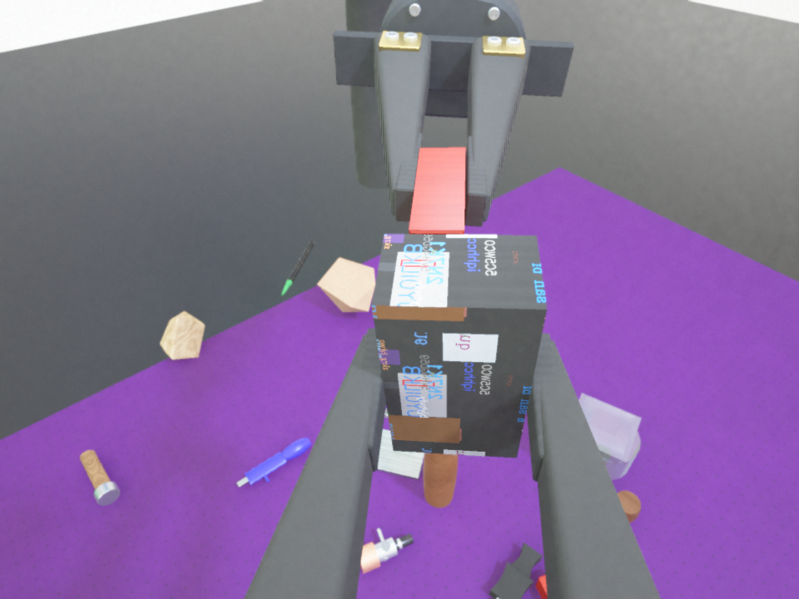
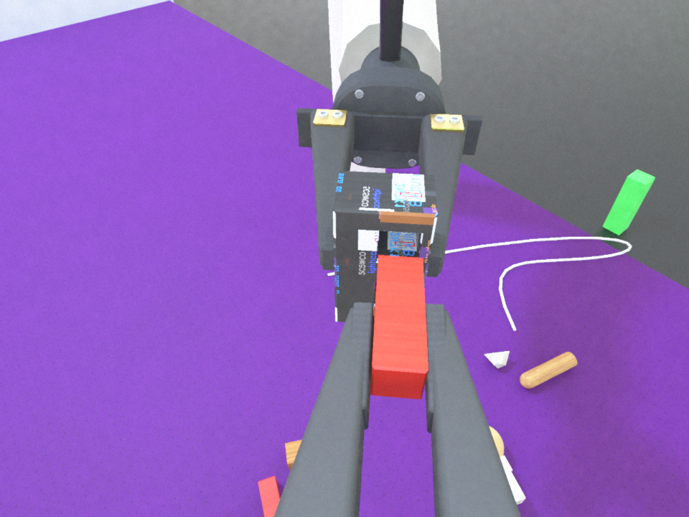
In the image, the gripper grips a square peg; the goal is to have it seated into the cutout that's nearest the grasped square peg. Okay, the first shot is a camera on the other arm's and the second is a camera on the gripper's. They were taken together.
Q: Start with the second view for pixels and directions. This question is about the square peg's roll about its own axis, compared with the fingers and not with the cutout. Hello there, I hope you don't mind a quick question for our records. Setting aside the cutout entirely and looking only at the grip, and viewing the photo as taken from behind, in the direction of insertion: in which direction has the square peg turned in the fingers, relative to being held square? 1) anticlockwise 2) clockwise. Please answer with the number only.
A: 2
